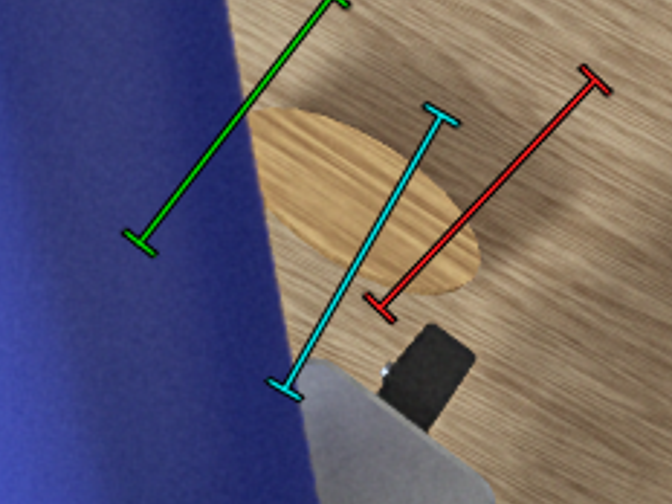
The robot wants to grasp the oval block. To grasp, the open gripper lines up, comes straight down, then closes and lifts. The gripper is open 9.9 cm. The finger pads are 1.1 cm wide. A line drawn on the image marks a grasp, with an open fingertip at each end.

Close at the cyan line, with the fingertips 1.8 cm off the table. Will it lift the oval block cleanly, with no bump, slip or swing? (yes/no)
yes
